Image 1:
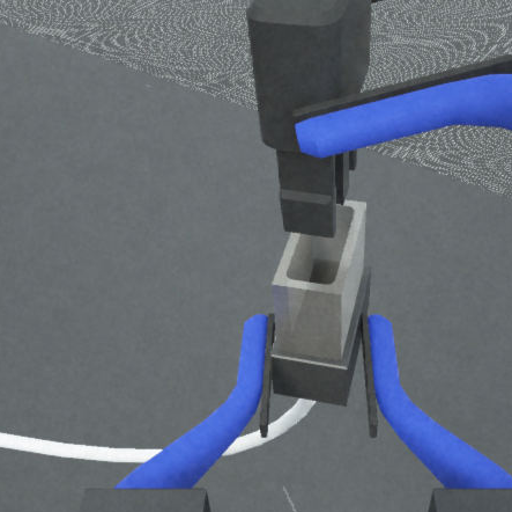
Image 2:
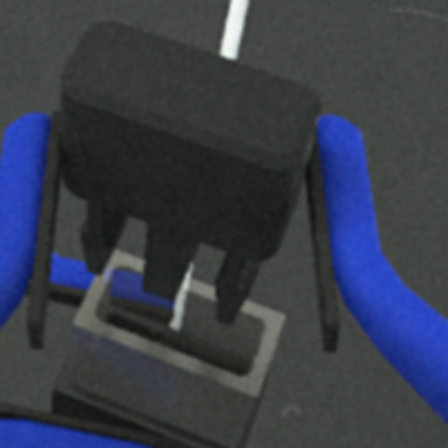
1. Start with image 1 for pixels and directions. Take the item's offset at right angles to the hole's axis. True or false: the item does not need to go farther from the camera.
False
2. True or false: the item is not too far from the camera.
True
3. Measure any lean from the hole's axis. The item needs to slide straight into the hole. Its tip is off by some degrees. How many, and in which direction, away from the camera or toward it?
3 degrees, away from the camera.
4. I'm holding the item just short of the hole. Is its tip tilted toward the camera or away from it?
Away from the camera.
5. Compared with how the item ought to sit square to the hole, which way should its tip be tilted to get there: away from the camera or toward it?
Toward it
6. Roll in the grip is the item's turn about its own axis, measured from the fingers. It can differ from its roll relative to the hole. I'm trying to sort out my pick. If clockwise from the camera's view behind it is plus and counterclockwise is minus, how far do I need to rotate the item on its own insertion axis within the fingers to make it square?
-21°
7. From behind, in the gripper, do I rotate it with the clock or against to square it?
against
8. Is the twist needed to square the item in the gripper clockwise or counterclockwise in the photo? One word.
counterclockwise
